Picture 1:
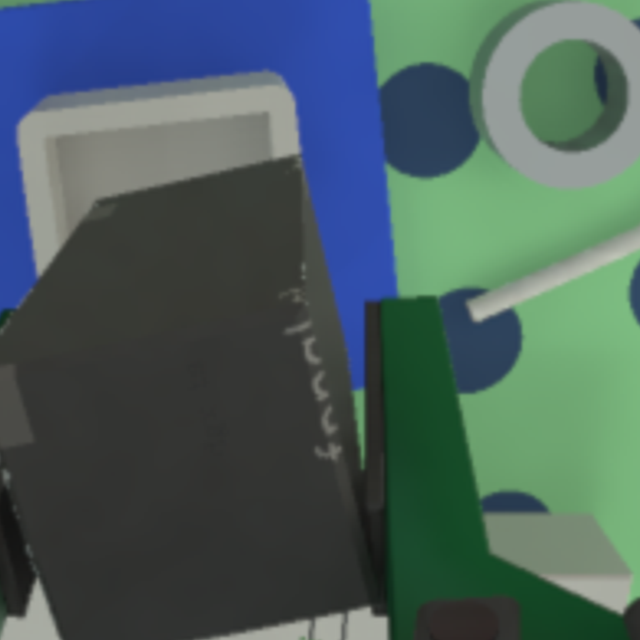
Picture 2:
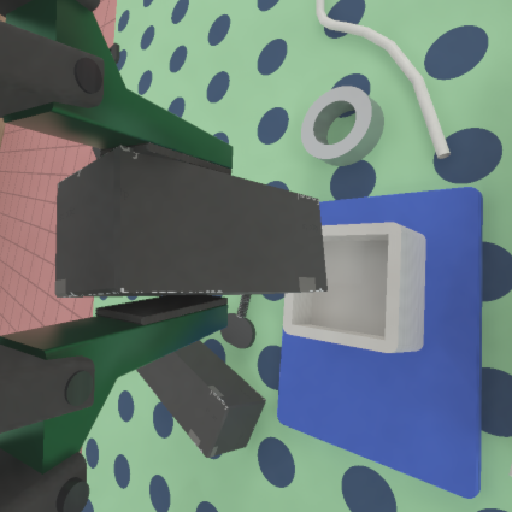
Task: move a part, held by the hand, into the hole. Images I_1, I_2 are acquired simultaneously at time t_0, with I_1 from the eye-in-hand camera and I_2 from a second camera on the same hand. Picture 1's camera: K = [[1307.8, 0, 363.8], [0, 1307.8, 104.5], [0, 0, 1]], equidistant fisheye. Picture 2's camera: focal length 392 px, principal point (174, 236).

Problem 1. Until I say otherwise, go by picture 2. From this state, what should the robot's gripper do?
Swing the part's tail end 4° toward the top of the picture, pivoting on its tip. Twist it 7° clockwise, as seen from its tail end. Move the part 7 mm toward the bottom of the picture. Then guide it straight in.
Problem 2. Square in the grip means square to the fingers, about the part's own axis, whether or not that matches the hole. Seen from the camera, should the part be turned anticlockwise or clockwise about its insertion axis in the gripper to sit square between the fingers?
Clockwise
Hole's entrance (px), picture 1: (169, 235)
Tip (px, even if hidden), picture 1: (223, 274)
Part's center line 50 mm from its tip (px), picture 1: (193, 421)
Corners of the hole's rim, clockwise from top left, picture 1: (43, 137), (269, 111), (294, 330), (75, 355)
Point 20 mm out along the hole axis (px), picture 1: (166, 269)
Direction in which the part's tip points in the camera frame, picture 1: [-0.05, -0.13, 0.99]
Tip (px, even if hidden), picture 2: (285, 249)
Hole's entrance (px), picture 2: (336, 282)
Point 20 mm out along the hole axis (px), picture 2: (303, 277)
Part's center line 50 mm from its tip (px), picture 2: (150, 235)
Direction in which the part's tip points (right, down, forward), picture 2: [0.77, 0.08, 0.63]
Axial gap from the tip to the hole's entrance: 29 mm
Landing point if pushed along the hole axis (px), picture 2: (334, 261)
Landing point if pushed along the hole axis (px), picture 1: (220, 224)
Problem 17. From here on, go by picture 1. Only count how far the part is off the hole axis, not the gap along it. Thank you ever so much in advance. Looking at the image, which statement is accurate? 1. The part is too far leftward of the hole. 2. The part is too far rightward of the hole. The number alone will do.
2
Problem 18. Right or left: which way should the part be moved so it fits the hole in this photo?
left
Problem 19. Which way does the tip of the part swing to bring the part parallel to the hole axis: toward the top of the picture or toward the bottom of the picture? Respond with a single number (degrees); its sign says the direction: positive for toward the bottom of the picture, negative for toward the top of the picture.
0
